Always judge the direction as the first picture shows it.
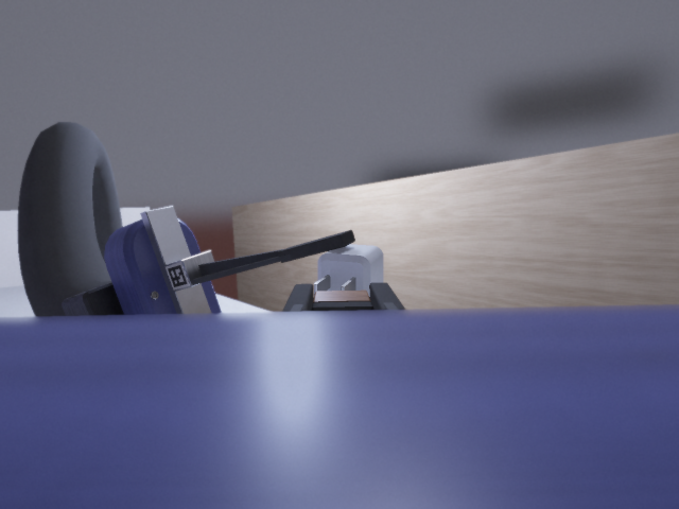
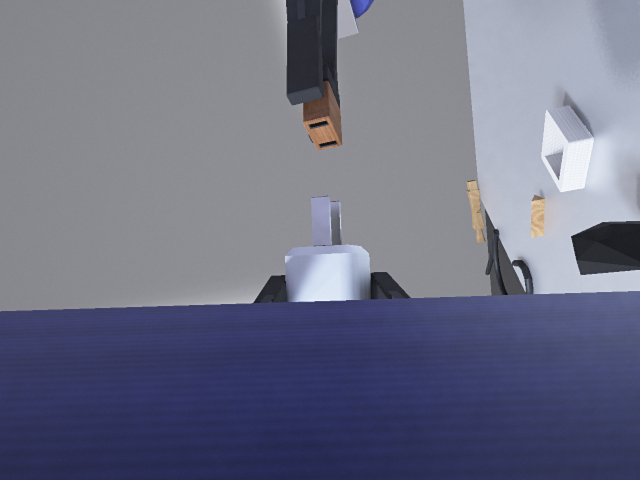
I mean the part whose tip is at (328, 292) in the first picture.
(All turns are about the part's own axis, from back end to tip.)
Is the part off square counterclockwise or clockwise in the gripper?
clockwise

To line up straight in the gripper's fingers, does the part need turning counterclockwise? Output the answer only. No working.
yes
